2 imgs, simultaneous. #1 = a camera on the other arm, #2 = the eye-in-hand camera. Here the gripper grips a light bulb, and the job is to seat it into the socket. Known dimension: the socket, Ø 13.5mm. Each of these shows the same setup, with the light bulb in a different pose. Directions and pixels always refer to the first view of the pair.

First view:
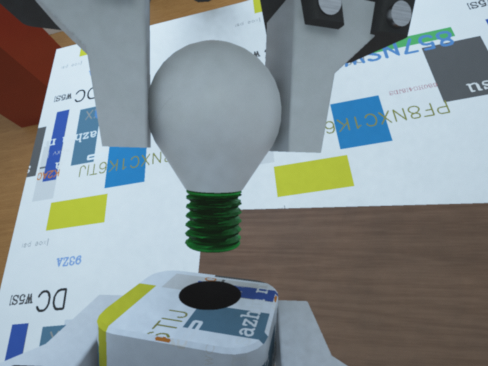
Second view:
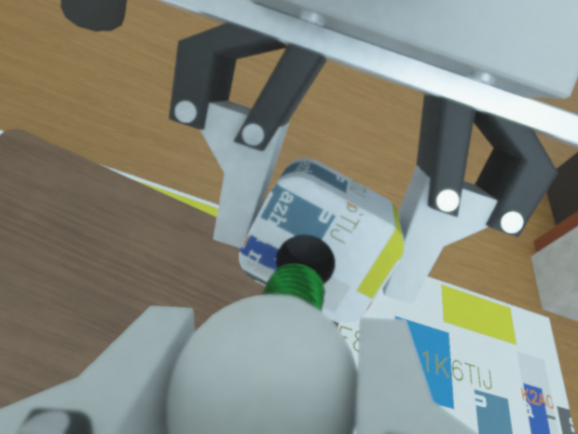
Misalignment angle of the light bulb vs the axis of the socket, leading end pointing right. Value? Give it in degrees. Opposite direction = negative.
0

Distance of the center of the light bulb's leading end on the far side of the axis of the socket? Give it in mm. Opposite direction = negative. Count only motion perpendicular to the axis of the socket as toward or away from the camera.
0.1

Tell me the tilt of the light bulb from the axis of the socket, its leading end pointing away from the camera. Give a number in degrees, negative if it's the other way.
0

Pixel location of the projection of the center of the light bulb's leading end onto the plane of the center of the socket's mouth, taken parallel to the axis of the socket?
(212,293)

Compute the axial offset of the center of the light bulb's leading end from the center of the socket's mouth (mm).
11.1 mm

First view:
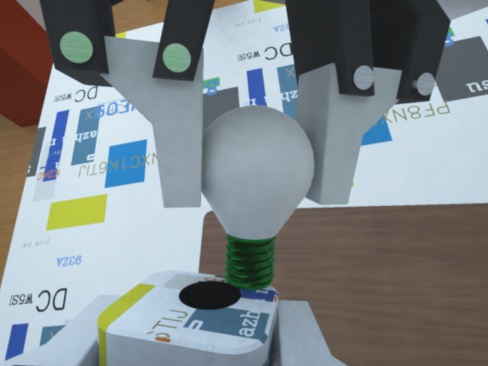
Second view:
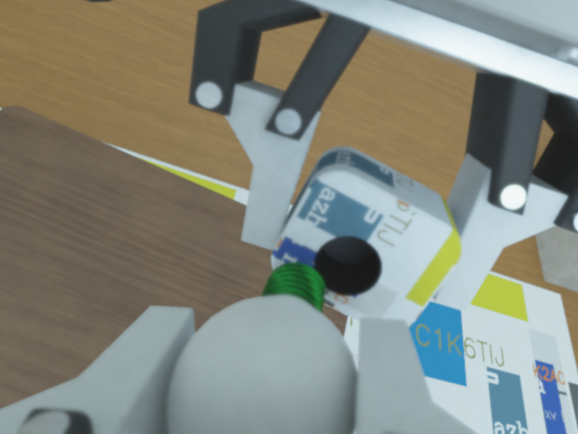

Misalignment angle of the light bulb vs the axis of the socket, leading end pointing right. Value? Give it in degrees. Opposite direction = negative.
-1

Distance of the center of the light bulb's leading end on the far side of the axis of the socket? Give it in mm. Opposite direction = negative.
7.1

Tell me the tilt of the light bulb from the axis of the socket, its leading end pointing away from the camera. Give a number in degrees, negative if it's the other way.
2

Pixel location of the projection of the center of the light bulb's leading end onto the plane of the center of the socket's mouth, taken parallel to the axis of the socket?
(249,280)

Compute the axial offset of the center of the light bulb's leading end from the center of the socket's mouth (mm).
0.3 mm

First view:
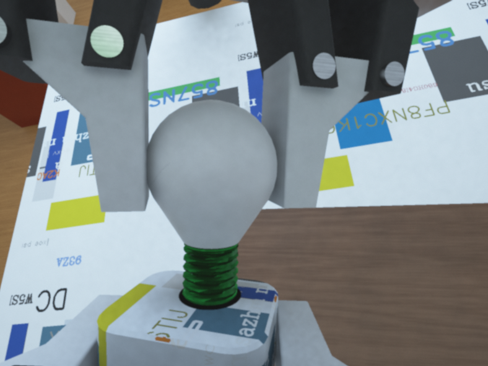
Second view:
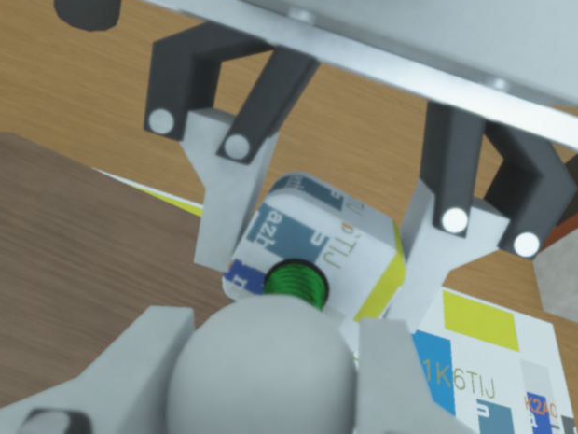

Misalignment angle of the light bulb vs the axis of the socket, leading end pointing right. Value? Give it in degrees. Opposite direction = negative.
0

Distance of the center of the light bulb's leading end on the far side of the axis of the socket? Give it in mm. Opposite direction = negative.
0.0

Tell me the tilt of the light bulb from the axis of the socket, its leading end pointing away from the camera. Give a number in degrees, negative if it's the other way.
0

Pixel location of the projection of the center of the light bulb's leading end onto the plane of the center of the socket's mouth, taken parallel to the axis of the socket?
(210,293)

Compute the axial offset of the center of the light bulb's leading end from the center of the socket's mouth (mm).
0.1 mm

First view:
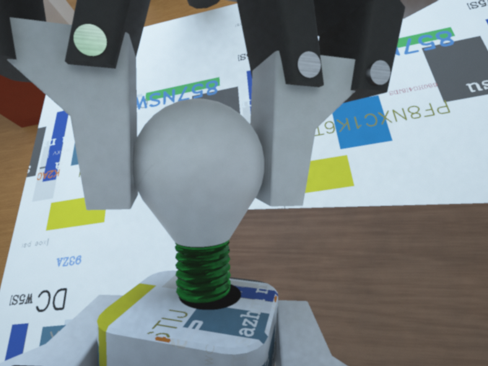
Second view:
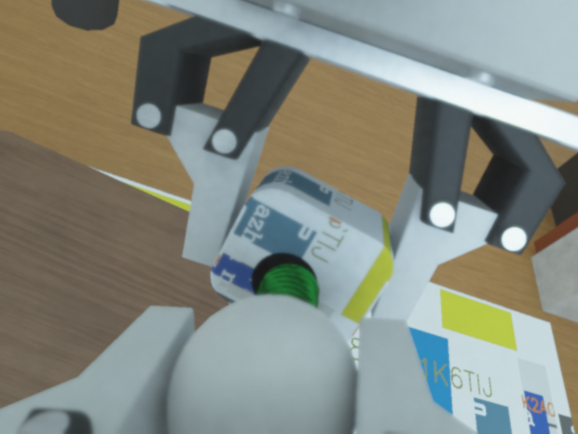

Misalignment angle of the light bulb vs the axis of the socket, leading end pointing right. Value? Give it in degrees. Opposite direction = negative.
2

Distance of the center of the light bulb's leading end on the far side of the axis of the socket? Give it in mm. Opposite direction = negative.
0.8

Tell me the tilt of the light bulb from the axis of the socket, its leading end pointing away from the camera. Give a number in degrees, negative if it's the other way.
1

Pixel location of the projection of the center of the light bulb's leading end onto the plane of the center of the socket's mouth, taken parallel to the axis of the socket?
(203,292)

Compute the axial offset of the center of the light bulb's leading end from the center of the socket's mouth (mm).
0.4 mm
